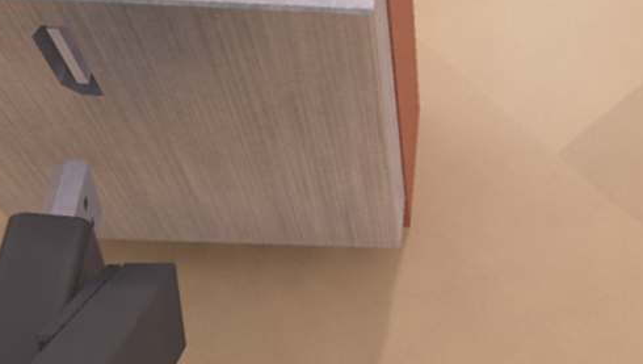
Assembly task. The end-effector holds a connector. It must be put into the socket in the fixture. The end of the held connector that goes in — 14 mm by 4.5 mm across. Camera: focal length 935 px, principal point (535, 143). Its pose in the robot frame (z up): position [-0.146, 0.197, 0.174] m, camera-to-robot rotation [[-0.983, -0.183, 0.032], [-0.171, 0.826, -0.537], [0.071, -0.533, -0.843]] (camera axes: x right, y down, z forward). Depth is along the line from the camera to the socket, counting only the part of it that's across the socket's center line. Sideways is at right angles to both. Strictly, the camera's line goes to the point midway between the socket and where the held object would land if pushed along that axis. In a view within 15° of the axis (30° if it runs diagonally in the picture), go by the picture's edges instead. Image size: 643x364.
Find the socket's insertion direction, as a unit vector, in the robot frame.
[0.17, -0.99, 0.00]
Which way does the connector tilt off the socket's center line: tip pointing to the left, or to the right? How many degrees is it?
2° left
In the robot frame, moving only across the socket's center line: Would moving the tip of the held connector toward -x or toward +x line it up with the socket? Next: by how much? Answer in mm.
2 mm -x
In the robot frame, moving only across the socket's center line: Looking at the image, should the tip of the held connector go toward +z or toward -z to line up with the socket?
+z
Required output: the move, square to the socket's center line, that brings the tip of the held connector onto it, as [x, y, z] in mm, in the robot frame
[-1.7, -0.3, 16.2]
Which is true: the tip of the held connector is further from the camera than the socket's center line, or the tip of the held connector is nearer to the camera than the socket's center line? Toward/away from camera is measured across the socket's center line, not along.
further
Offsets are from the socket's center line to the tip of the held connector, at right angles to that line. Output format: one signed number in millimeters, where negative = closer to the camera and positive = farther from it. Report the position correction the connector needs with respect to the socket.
-15
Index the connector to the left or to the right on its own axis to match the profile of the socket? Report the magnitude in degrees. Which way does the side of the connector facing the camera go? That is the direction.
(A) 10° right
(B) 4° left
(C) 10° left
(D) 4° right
C
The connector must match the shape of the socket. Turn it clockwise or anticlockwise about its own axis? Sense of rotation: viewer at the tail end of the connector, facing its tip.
anticlockwise
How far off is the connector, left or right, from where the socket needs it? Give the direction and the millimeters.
6 mm right
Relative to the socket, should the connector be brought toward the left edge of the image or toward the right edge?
It should be brought toward the left edge.
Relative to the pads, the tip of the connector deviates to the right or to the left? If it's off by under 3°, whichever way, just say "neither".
neither
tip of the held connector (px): (78, 184)
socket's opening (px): (66, 62)
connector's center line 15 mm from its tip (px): (51, 287)
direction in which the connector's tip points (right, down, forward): [-0.03, -0.85, 0.53]
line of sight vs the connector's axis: 63°
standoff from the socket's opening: 9 mm
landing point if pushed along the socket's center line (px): (94, 131)
